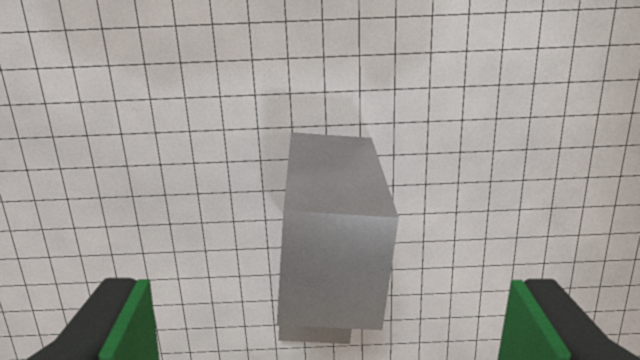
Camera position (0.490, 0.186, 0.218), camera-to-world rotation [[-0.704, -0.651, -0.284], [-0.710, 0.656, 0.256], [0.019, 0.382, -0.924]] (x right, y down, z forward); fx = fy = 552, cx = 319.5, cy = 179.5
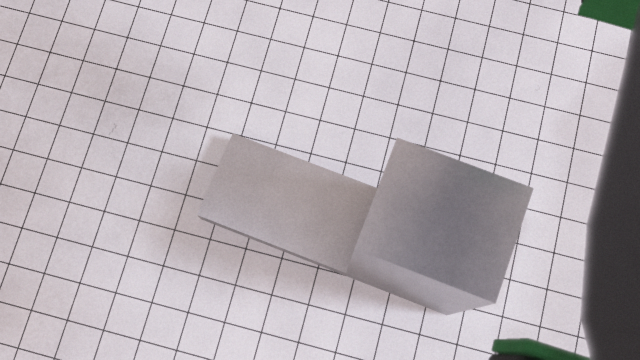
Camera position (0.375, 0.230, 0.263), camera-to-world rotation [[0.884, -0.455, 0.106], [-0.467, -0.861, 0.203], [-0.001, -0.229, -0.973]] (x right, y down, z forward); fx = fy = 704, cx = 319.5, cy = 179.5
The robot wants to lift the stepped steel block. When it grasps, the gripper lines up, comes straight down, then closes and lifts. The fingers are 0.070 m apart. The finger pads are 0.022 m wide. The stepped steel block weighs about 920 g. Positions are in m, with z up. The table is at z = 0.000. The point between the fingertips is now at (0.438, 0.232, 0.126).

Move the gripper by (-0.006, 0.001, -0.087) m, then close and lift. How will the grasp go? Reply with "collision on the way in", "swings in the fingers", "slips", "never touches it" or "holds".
holds

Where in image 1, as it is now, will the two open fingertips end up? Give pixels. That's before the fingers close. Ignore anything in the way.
(230, 181) and (429, 182)

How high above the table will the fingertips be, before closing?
0.039 m

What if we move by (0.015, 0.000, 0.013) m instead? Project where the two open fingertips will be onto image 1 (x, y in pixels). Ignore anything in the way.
(64, 321) and (472, 321)

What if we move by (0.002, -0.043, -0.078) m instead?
(303, 82) and (527, 85)

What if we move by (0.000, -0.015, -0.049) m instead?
(235, 182) and (487, 184)

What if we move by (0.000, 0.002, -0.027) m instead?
(178, 262) and (460, 263)

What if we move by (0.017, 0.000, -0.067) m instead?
(167, 155) and (397, 157)
